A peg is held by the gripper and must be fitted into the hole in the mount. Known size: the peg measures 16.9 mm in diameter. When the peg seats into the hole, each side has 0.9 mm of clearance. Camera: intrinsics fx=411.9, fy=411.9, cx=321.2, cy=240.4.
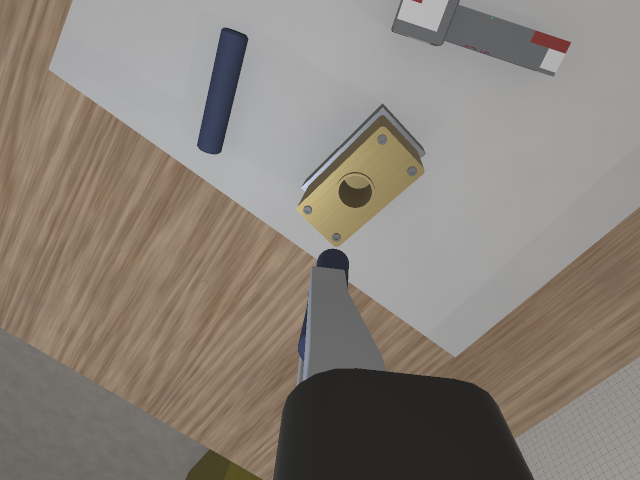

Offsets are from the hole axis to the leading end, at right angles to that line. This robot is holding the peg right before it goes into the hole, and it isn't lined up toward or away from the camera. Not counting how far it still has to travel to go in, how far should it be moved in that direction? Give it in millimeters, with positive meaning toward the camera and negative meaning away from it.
+31.8 mm
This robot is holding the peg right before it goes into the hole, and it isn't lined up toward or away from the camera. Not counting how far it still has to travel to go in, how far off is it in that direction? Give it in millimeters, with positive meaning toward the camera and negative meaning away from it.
-31.8 mm
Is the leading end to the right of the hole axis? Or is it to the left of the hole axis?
left
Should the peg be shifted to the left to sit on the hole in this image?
No
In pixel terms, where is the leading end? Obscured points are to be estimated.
[333, 262]
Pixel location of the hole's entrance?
[355, 192]
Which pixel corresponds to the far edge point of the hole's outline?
[352, 207]
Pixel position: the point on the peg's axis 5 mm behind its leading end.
[332, 266]
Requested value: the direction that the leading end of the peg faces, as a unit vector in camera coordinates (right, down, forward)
[0.08, -0.36, 0.93]
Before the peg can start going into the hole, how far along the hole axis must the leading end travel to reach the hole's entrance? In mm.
26.9 mm
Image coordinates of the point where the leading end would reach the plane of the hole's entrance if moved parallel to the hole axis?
[337, 241]
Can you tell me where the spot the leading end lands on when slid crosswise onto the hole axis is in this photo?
[352, 209]
